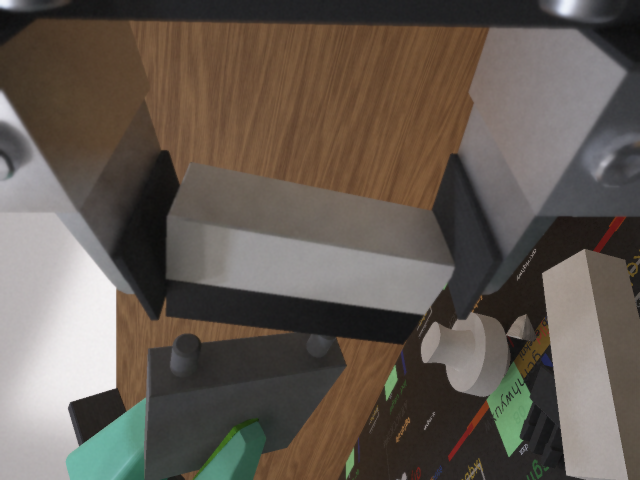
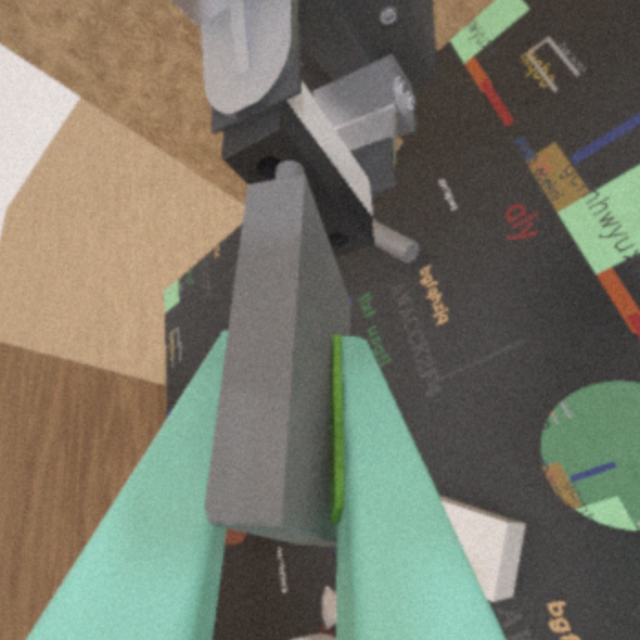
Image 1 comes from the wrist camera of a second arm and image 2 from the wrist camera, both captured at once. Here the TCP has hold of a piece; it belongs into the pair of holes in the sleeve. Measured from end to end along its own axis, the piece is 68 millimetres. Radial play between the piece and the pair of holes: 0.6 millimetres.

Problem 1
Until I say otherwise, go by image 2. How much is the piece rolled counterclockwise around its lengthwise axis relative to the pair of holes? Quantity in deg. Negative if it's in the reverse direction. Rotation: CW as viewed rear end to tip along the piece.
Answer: -16.3
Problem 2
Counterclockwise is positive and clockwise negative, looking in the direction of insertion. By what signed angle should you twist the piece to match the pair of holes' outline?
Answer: +16.3°
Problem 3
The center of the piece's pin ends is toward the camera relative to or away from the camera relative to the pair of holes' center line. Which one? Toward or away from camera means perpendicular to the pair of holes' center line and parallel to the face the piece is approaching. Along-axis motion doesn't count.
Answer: toward
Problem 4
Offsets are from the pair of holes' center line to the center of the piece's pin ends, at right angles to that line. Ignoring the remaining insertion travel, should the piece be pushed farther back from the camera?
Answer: Yes.
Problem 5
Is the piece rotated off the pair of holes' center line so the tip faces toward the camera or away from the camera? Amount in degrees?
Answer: away, 1.3°
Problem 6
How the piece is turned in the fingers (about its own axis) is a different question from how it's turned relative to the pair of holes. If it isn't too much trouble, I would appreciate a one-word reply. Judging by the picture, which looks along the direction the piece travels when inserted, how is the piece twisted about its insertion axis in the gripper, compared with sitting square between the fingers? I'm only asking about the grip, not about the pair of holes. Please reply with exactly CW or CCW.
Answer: CCW
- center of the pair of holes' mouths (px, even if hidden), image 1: (292, 301)
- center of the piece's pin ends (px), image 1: (263, 335)
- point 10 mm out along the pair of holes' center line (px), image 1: (282, 329)
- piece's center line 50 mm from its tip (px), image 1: (227, 425)
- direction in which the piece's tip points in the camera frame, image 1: [0.31, -0.70, -0.64]
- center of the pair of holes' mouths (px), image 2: (307, 207)
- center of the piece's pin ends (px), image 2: (310, 219)
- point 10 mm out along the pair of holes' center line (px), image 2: (307, 240)
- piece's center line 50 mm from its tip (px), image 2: (297, 431)
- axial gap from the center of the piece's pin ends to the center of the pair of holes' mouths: 0.83 cm
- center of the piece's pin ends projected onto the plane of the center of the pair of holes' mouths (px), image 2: (309, 192)
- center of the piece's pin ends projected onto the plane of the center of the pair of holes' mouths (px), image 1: (270, 311)
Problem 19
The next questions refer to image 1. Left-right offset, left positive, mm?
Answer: 3.6 mm
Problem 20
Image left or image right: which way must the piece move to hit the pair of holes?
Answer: Image right
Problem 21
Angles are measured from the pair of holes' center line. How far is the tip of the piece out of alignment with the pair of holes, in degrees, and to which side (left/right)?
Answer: 3.3 degrees, right
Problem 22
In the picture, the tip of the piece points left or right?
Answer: right
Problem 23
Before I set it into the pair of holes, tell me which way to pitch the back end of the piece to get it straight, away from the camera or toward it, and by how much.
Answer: Toward the camera by 1.6°
